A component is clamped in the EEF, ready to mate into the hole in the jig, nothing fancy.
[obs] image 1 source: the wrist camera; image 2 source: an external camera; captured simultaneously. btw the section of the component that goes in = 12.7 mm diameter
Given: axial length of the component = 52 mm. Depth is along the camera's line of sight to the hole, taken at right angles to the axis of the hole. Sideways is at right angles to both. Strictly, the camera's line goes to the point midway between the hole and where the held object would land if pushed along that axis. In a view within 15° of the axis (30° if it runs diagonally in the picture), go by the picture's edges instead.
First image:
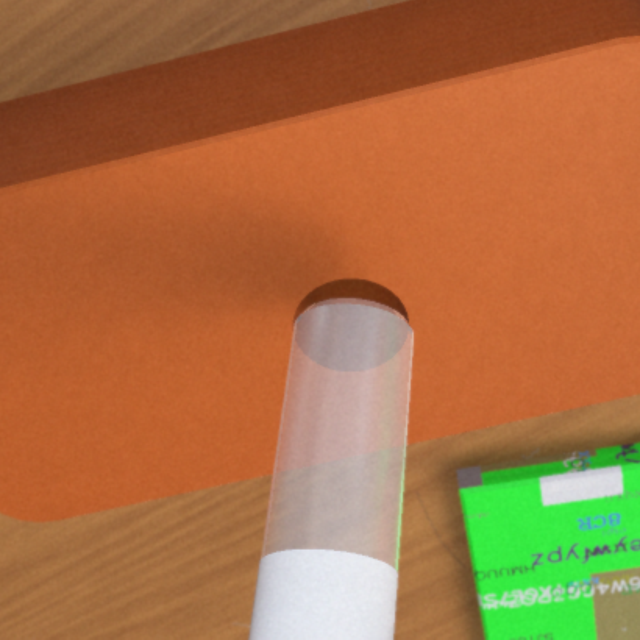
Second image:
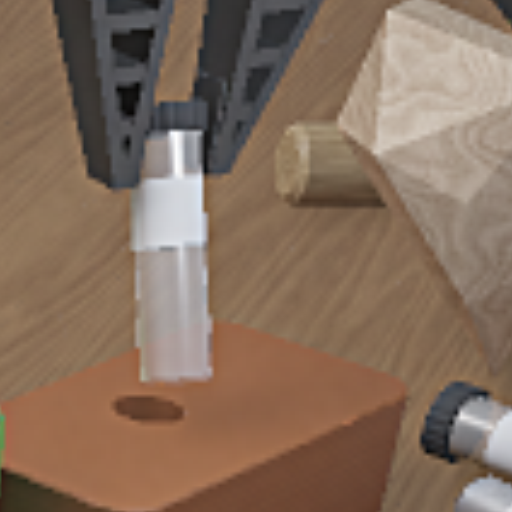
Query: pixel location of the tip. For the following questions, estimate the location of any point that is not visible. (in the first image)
(354, 324)
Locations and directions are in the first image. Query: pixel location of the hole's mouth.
(351, 326)
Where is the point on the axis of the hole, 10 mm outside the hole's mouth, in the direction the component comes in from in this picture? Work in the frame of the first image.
(351, 383)
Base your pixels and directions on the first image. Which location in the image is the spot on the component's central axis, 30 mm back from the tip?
(323, 622)
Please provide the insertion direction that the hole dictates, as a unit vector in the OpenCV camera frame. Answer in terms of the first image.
[-0.05, -0.49, 0.87]
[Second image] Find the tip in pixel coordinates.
(176, 383)
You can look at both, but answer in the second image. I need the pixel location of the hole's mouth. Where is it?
(148, 409)
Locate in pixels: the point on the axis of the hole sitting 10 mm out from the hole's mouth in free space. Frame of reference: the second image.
(157, 361)
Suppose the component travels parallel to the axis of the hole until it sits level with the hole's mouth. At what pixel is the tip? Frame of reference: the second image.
(168, 421)
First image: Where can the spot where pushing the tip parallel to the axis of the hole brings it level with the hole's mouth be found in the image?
(354, 281)
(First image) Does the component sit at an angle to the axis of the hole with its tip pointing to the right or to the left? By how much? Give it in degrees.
right, 6 deg
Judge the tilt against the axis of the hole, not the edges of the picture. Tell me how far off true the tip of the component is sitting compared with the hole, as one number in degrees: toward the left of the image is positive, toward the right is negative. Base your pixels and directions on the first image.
-6°
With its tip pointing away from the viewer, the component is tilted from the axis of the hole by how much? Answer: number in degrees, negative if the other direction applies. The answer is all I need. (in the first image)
-25
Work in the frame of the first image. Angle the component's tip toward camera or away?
away
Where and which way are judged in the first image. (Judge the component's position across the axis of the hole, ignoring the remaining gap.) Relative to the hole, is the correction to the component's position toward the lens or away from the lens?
Away from the lens
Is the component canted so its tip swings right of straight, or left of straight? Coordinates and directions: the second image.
Right
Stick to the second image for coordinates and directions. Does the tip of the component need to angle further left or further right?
Further left
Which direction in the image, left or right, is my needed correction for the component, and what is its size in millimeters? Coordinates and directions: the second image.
Left, 4.1 mm
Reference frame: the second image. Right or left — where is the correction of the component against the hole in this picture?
Left
